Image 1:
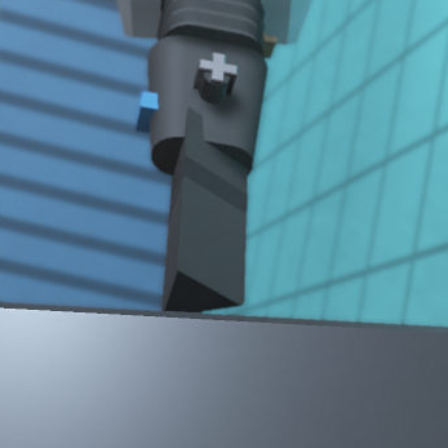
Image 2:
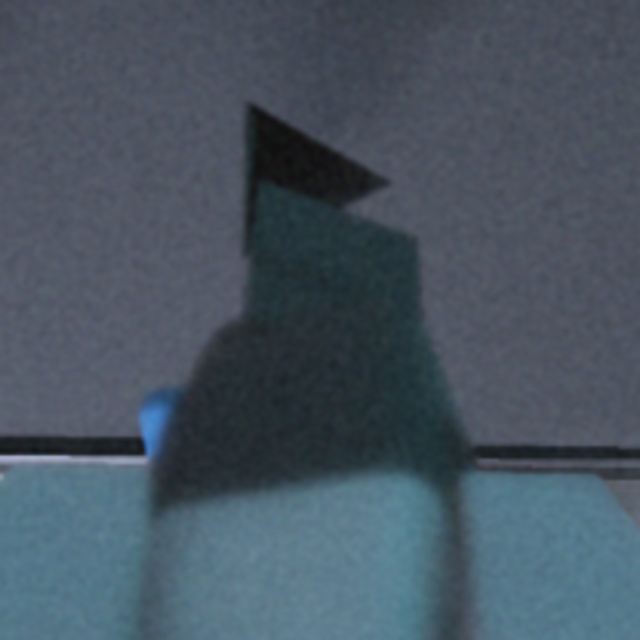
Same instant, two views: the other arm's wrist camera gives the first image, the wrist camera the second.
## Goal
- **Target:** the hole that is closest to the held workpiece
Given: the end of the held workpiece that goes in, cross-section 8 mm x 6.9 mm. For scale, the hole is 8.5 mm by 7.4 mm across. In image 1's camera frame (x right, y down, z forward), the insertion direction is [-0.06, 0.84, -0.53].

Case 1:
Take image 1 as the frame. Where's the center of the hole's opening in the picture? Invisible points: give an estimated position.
[169, 392]

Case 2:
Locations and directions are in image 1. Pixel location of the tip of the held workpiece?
[194, 298]

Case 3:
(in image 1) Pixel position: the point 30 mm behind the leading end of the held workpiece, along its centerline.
[207, 62]

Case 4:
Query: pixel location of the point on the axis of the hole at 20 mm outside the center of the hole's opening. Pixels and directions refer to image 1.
[185, 198]

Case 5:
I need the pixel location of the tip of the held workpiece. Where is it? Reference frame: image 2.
[322, 250]

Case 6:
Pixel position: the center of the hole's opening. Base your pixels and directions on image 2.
[294, 179]

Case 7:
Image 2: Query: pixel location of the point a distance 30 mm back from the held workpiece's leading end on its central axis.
[309, 505]

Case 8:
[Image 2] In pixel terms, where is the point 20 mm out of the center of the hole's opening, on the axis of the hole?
[287, 346]

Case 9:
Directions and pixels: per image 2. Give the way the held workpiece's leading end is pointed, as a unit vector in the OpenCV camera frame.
[0.00, -0.18, 0.98]

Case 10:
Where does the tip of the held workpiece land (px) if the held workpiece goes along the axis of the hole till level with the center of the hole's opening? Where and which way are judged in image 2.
[323, 178]

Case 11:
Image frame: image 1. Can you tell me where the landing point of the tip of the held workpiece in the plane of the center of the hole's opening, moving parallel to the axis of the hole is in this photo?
[187, 394]

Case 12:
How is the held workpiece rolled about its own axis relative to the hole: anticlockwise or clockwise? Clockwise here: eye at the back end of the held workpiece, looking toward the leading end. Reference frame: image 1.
Anticlockwise

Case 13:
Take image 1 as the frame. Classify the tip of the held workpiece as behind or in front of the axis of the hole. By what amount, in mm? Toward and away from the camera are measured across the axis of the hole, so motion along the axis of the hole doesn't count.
0.0 mm

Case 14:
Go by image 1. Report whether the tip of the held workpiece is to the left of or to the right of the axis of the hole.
Right

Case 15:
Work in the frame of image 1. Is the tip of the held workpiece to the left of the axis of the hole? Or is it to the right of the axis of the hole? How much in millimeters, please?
Right, 1.5 mm

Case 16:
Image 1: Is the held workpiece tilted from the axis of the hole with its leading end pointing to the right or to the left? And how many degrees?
Right, 0.6°

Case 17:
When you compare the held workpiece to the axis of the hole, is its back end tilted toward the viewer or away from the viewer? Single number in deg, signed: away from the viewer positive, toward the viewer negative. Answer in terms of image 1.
4.8

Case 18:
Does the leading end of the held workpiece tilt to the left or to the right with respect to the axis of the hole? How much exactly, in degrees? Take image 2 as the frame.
Right, 0.8°
